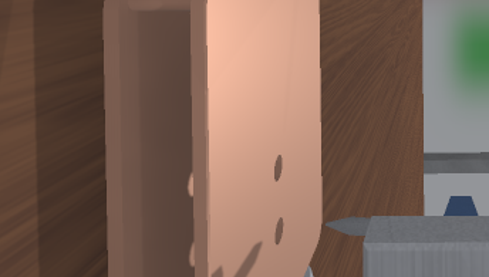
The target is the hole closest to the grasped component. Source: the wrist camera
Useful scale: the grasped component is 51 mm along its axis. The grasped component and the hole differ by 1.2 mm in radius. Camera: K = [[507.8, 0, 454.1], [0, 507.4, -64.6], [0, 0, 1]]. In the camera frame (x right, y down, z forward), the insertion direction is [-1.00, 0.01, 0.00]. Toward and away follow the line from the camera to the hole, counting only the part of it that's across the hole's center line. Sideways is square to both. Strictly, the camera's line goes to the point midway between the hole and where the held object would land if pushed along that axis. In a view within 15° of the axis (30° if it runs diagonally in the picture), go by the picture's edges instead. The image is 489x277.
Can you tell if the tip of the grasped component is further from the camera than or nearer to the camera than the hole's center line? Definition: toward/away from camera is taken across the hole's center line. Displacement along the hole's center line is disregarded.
Nearer
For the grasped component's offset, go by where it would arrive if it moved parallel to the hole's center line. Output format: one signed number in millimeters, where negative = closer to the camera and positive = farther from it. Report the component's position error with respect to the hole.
-3
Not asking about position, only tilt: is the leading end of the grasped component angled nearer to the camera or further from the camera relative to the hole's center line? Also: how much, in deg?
Nearer, 7.1°
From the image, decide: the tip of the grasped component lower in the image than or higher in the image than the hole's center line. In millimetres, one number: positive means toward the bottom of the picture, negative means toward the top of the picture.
-2
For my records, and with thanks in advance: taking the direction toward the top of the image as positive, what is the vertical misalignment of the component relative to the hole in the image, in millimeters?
+2 mm
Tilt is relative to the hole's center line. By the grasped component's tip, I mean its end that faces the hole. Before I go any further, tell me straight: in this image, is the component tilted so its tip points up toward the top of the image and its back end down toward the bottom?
Yes
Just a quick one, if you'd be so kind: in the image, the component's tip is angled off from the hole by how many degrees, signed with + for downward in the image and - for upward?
-4.0°
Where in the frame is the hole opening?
(279, 231)
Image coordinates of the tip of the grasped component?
(325, 224)
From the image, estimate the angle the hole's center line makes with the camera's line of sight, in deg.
73.3°
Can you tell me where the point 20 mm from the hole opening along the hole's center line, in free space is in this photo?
(350, 230)
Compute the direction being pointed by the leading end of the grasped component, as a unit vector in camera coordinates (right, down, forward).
[-0.99, -0.11, -0.08]
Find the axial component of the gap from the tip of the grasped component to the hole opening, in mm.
14 mm
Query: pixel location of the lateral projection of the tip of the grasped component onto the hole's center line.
(327, 230)
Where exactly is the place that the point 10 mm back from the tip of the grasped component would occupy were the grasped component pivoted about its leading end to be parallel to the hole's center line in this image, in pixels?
(361, 223)
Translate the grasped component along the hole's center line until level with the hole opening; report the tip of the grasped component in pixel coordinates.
(276, 224)
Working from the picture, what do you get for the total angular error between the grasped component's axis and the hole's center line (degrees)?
8.2°
